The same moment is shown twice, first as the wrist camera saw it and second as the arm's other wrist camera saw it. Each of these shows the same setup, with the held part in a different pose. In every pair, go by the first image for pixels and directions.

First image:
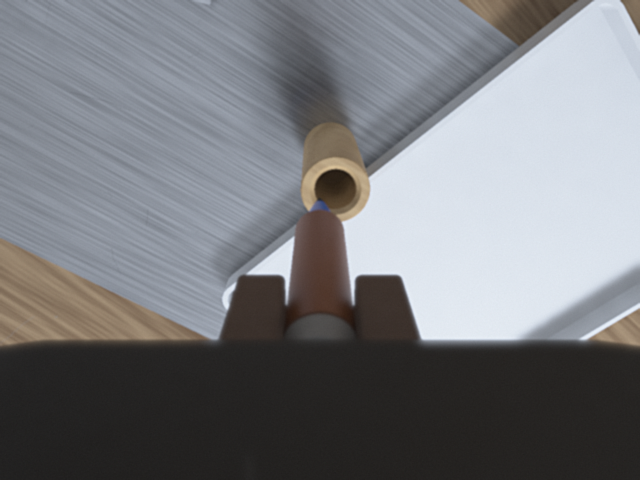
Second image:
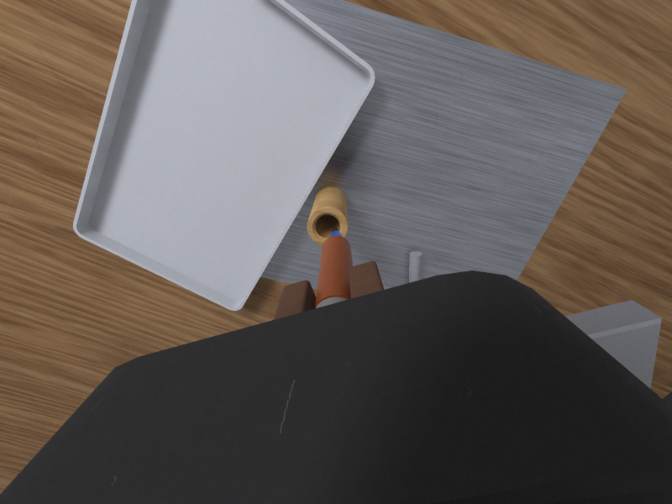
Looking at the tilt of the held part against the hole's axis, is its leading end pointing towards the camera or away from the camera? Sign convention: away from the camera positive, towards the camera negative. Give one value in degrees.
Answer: 0
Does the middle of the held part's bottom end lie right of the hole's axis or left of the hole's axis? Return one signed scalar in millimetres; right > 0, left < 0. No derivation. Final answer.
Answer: -5.6
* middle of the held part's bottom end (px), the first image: (319, 199)
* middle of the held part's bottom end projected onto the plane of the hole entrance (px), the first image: (319, 190)

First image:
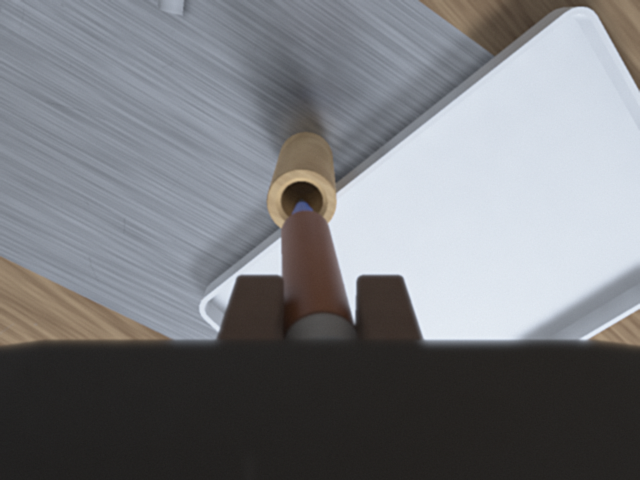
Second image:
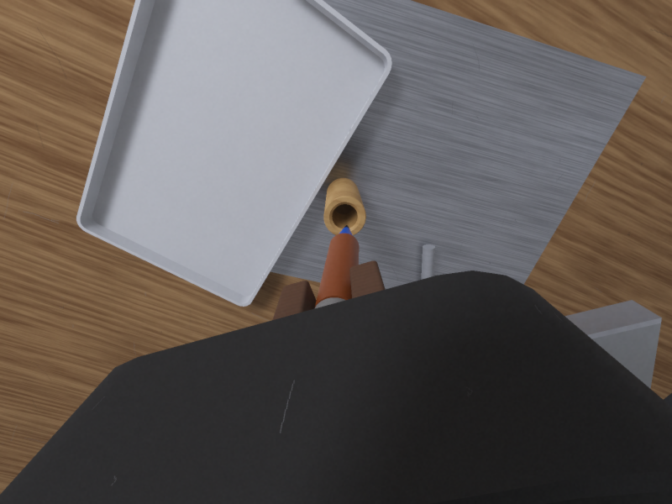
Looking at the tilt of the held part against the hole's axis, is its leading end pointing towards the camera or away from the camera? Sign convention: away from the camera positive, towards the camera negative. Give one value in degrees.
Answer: 1
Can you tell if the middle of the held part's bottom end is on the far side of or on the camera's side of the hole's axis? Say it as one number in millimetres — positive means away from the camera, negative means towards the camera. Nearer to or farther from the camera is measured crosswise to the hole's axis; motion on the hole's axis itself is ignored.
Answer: -3.1
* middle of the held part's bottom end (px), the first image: (301, 200)
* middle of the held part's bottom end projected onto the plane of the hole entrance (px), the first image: (301, 194)
